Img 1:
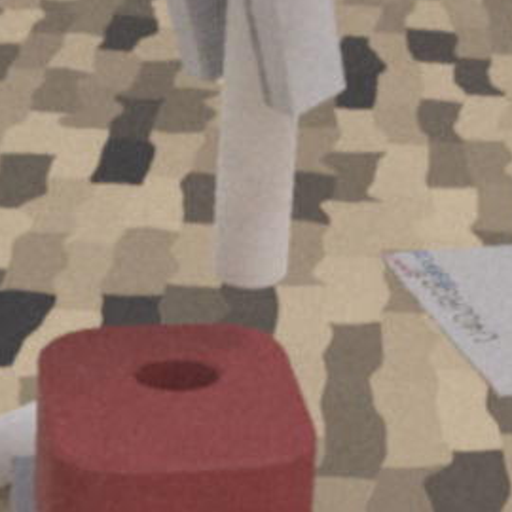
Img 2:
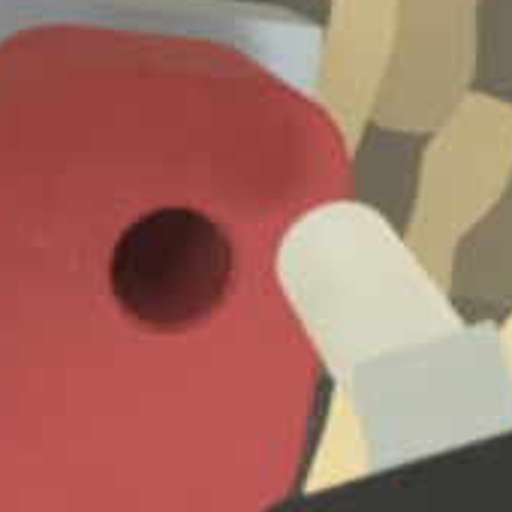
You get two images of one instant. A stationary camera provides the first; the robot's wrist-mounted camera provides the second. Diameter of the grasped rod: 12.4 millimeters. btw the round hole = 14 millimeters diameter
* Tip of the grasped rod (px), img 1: [249, 269]
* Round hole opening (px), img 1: [177, 372]
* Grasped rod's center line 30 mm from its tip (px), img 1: [259, 110]
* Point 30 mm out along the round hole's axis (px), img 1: [184, 202]
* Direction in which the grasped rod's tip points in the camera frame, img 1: [-0.13, 0.91, 0.40]
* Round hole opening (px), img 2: [173, 269]
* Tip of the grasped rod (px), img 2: [335, 257]
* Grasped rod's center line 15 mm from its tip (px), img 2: [386, 333]
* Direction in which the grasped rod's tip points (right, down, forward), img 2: [-0.24, -0.47, 0.85]
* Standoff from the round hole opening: 15 mm
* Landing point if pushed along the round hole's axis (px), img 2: [288, 212]
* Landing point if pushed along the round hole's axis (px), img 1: [245, 352]
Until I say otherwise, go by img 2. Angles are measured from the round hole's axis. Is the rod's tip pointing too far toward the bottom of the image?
No
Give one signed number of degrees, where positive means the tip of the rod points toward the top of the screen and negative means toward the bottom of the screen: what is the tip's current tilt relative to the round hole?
9
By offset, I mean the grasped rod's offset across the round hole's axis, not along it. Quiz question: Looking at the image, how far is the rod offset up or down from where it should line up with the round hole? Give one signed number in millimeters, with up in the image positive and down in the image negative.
+5 mm
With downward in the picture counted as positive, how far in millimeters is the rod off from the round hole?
-5 mm
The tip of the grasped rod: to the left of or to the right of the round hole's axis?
Right
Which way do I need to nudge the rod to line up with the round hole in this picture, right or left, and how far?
Left, 13 mm
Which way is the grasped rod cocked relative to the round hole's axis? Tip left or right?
Right
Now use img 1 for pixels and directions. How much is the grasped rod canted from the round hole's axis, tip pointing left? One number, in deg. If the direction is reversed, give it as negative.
1
